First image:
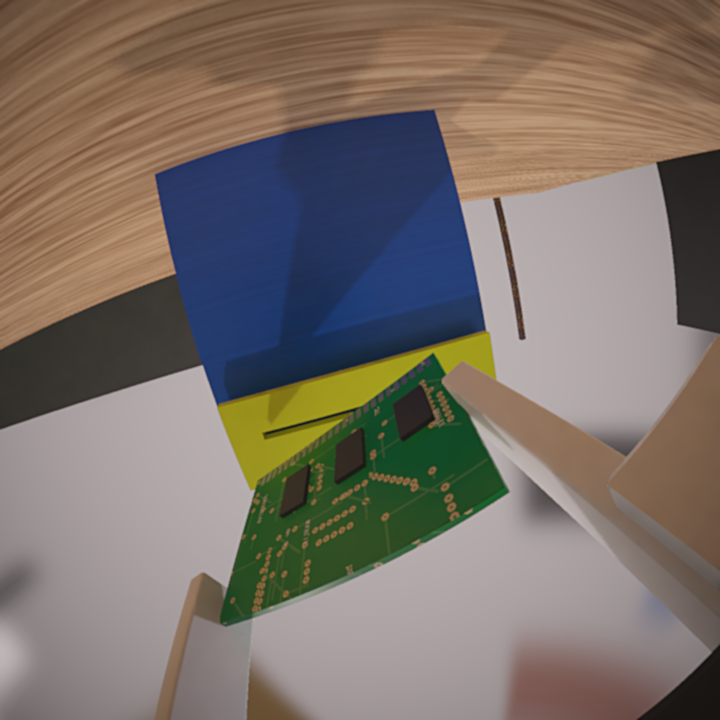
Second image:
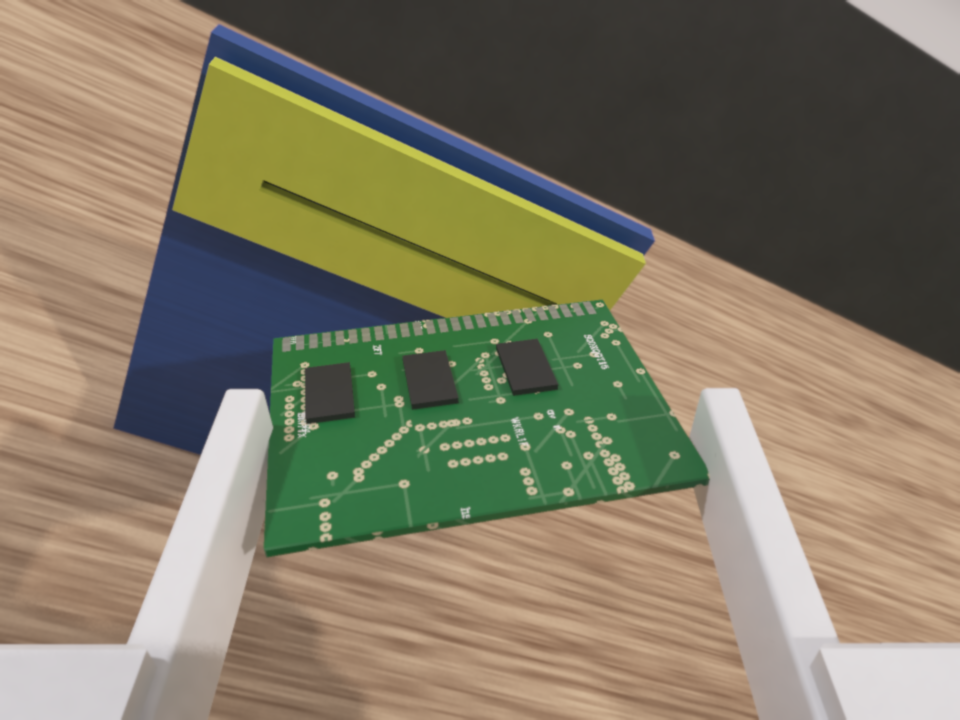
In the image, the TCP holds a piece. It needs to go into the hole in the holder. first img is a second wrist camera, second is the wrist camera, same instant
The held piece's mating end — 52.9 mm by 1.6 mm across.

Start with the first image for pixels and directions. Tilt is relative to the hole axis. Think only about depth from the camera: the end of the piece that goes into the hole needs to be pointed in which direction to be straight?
Away from the camera

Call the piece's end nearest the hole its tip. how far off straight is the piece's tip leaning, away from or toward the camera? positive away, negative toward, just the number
-7.6°

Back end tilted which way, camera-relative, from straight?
Away from the camera.

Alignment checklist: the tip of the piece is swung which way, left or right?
right

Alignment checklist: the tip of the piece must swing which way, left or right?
left

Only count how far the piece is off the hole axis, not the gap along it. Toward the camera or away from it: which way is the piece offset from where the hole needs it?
Toward

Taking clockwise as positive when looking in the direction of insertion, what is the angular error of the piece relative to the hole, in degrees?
-26.8°

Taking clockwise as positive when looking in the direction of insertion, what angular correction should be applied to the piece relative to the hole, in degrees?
26.8°

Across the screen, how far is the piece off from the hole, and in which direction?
6.7 mm to the left

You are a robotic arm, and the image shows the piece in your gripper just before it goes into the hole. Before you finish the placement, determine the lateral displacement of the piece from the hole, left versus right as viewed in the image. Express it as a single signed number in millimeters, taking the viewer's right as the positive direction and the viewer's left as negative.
-6.7 mm

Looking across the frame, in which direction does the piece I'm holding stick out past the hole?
To the left.
